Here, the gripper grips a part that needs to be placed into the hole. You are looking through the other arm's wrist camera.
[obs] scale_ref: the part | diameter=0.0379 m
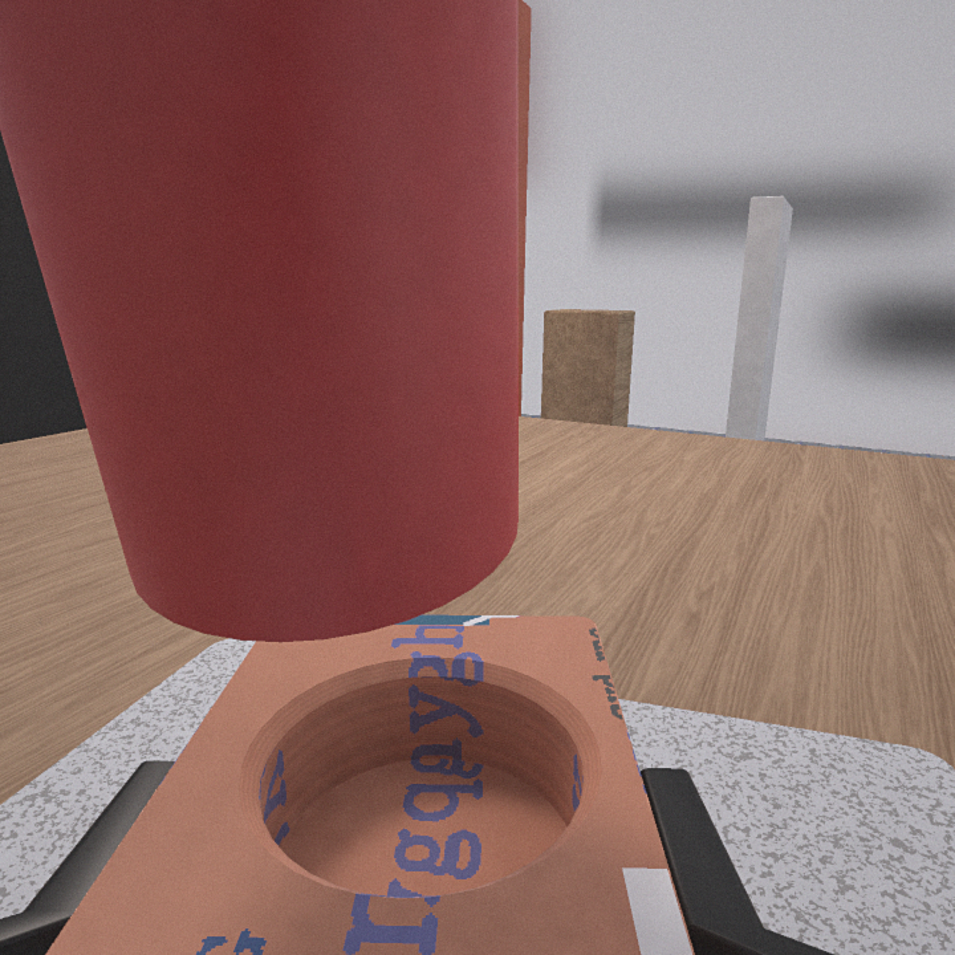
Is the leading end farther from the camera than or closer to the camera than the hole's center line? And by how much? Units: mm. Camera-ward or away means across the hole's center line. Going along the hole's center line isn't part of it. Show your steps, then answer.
Leading end at [332, 522], hole at [423, 748]
Gap along the axis ≈ 31.2 mm
Pushed straight in, it lands at [348, 780]
Its miss has a component of 24.2 px closer to the camera
Scale that way ≈ 5.59 px/mm
Offset = 24.2 / 5.59 = 4.3 mm
=> 4.3 mm closer
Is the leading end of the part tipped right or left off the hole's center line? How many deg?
3° right
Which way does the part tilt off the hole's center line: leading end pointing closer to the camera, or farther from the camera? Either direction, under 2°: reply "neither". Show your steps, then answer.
If it were straight, the part would be seen about 71° from end-on
It's seen about 62° from end-on
Its rear end leans 71 - 62 = 9° closer to the camera, so its leading end points farther from the camera
=> Farther
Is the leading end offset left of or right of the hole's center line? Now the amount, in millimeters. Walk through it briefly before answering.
Leading end at [332, 522], hole at [423, 748]
Gap along the axis ≈ 31.2 mm
Pushed straight in, it lands at [348, 780]
Its miss has a component of 76.5 px left
Scale that way ≈ 8.58 px/mm
Offset = 76.5 / 8.58 = 8.9 mm
=> 8.9 mm left
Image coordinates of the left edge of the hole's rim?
[259, 764]
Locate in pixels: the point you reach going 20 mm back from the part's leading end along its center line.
[306, 326]
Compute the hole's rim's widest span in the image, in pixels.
327
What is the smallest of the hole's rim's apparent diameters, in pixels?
214
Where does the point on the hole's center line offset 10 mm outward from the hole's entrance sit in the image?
[421, 675]
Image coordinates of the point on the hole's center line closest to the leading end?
[417, 505]
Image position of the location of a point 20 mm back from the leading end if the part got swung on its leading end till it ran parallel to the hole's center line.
[320, 321]
